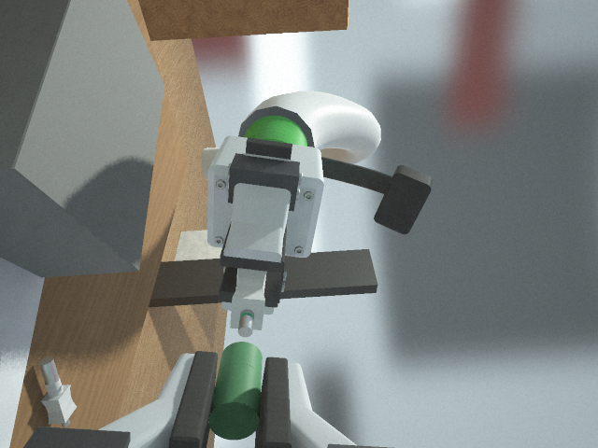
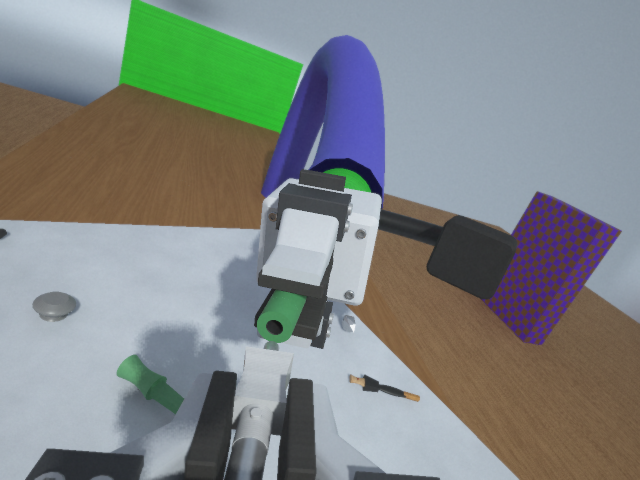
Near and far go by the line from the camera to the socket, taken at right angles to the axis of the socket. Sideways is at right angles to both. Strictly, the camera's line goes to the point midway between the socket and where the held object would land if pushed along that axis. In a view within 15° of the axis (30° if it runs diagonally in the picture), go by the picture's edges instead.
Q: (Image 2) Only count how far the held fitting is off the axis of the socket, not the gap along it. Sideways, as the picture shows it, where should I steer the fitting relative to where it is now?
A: Further left
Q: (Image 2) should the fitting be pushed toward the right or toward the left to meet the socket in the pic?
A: toward the left
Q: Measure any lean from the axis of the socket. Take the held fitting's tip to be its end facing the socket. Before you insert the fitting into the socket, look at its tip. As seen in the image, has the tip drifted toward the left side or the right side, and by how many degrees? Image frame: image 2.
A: The left side, 9 degrees
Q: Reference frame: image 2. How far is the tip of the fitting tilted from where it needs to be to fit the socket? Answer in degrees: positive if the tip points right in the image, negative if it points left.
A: -9°
